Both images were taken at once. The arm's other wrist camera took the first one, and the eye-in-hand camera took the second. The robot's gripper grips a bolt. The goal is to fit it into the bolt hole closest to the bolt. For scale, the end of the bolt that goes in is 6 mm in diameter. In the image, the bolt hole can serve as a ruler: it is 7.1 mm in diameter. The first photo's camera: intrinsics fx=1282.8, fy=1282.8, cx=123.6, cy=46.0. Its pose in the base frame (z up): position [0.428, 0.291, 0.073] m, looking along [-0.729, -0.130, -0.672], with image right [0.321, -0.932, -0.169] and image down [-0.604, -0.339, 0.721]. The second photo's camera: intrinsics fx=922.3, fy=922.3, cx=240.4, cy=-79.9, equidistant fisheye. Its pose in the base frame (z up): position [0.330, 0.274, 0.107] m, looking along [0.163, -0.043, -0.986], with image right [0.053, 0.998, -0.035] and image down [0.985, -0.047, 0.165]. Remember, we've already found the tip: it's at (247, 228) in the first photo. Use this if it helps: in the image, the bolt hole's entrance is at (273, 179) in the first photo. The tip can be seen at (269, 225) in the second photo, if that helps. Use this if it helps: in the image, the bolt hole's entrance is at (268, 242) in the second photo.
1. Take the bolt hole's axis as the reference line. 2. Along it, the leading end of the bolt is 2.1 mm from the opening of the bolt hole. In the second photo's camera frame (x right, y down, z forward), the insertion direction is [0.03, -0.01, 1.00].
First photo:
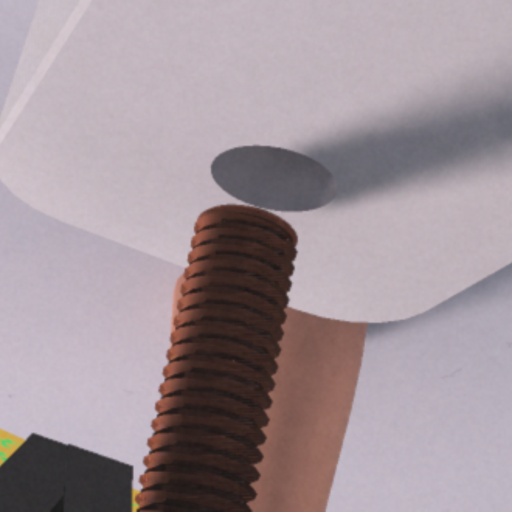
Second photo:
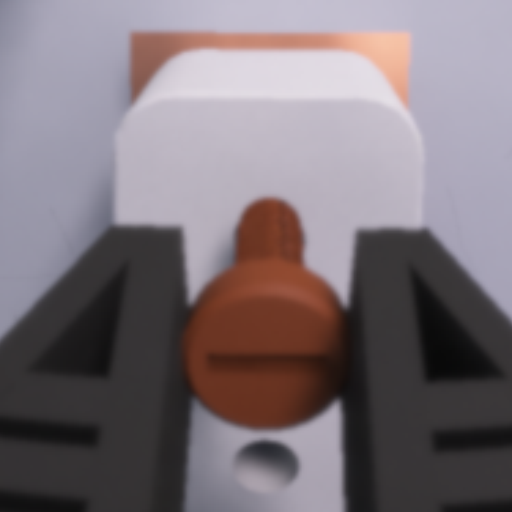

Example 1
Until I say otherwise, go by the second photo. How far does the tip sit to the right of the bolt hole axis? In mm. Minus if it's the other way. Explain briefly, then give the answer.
Tip at (269, 225), bolt hole at (268, 242)
Gap along the axis ≈ 2.1 mm
Pushed straight in, it lands at (269, 218)
Its miss has a component of 0.5 px right
Scale that way ≈ 10.48 px/mm
Offset = 0.5 / 10.48 = 0.0 mm
So: 0.0
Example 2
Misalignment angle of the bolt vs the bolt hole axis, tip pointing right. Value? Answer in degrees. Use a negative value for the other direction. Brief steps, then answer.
Tip at (269, 225)
20 mm back along its center line: (268, 315)
If it were straight, that would be at (268, 315)
The difference has a component of 0.0 px left
At about 13.83 px/mm, that's 0.0 / 13.83 = 0.0 mm
Its rear end leans asin(0.0 / 20) = 0° that way
So: 0
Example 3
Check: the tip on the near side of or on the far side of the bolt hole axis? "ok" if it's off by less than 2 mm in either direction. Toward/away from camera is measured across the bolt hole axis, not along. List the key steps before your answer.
The second photo: tip at (269, 225), bolt hole at (268, 242)
The first photo: tip at (247, 228), bolt hole at (273, 179)
Let g be the gap along the axis, d the offset away from the second photo's camera, and s the offset to the right in the second photo
s ≈ 0.0 mm
In the second photo it looks -1.6 mm out along the axis: 0.35 g + 0.94 d = -1.6
In the first photo it looks 3.0 mm out along the axis: 0.87 g - 0.46 d - 0.18 s = 3.0
Solving: g = 2.1 mm, d = -2.5 mm
So: near side
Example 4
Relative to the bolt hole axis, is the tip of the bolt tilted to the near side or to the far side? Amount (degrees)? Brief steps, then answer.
Tip at (269, 225)
20 mm back along its center line: (268, 315)
If it were straight, that would be at (268, 315)
The difference has a component of 0.0 px to the far side
At about 12.13 px/mm, that's 0.0 / 12.13 = 0.0 mm
Its rear end leans asin(0.0 / 20) = 0° that way
So: 0°
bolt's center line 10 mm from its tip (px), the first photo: (214, 397)
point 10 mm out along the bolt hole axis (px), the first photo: (242, 347)
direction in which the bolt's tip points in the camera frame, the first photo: [0.22, -0.80, 0.55]
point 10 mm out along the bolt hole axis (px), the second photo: (268, 282)
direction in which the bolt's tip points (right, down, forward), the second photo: [0.03, -0.01, 1.00]
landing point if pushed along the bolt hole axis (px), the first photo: (253, 196)
